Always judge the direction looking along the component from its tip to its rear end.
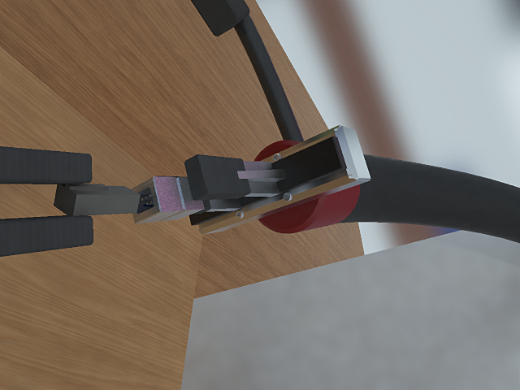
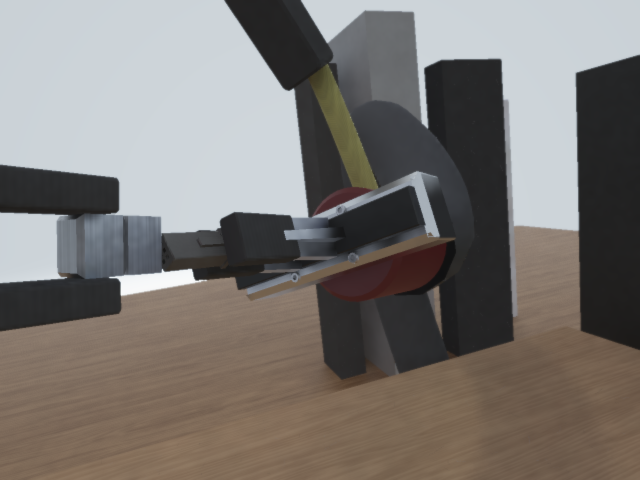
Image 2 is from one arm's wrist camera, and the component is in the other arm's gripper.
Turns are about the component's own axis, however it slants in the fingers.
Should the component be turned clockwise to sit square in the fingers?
yes
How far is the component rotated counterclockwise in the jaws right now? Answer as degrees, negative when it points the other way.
20
